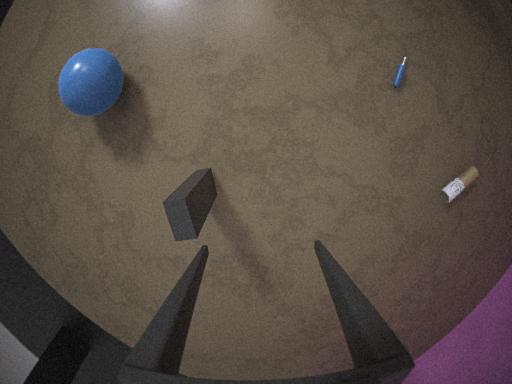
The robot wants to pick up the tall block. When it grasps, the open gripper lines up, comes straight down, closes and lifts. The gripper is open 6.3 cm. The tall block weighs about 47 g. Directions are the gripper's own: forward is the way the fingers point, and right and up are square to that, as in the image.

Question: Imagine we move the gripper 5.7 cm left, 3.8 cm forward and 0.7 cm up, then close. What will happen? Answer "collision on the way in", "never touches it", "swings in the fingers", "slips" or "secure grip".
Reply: secure grip

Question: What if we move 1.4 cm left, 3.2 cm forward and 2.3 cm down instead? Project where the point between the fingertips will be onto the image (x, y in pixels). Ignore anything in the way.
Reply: [243, 252]

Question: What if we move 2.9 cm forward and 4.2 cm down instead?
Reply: [262, 274]
